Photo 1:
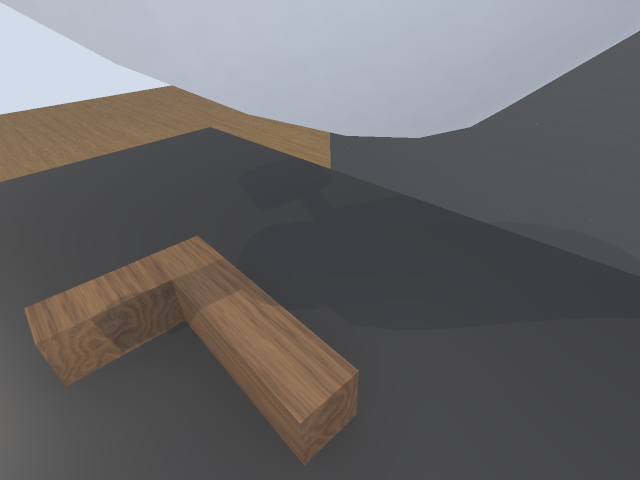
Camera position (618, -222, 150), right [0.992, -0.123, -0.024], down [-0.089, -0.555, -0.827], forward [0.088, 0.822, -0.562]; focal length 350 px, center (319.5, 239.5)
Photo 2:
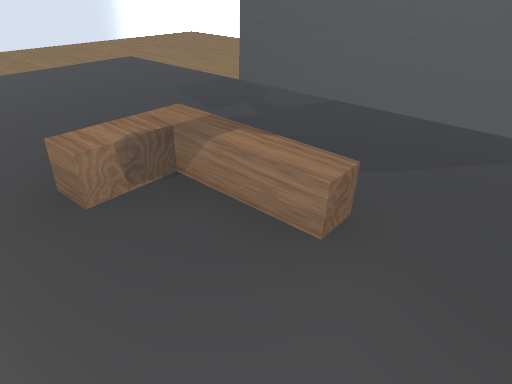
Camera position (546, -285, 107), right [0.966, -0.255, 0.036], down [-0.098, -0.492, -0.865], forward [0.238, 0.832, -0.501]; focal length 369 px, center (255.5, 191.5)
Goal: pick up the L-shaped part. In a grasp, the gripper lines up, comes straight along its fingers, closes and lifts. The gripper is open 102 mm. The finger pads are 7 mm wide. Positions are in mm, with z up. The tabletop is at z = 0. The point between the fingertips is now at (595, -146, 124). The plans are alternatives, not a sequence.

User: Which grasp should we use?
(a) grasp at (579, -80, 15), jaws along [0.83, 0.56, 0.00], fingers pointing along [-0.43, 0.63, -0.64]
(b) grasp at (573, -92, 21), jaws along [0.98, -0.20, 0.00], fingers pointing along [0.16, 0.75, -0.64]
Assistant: (a)

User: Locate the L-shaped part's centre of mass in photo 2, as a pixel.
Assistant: (200, 158)

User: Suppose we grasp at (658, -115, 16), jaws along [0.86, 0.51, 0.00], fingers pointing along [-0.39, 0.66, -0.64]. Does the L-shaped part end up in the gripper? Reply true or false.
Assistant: false

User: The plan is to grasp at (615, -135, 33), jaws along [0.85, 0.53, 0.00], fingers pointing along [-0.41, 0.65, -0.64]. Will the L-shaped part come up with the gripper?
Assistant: No.

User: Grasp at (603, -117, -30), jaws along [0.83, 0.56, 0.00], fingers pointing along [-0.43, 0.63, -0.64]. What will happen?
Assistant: A finger hits the table on the way in.
